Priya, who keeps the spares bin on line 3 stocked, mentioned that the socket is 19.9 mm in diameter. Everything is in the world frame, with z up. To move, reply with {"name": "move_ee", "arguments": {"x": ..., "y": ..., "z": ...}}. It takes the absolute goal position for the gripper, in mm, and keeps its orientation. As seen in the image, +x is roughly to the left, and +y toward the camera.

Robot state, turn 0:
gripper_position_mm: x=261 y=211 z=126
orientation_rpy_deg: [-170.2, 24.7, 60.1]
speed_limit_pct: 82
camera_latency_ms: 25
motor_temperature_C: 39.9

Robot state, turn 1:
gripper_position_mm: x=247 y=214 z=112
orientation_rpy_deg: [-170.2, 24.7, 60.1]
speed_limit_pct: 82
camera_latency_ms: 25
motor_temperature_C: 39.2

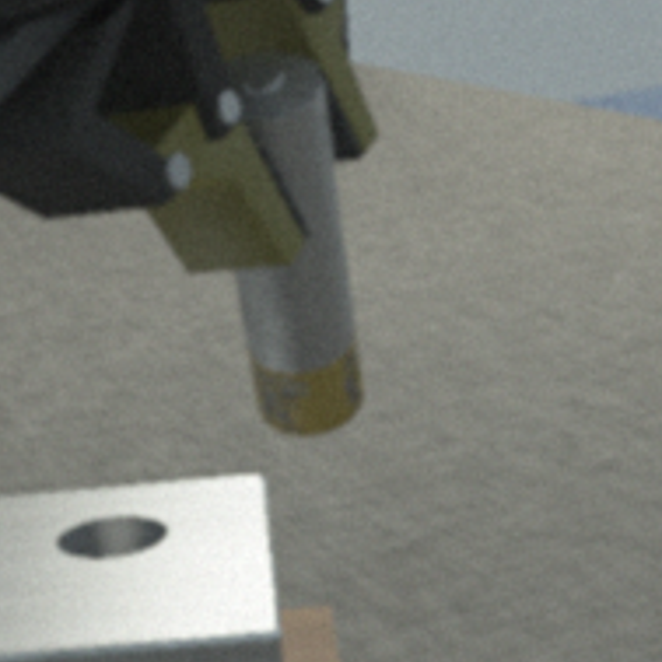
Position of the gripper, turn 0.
x=261 y=211 z=126

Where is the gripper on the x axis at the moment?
247 mm

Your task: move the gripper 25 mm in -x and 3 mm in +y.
{"name": "move_ee", "arguments": {"x": 222, "y": 217, "z": 112}}
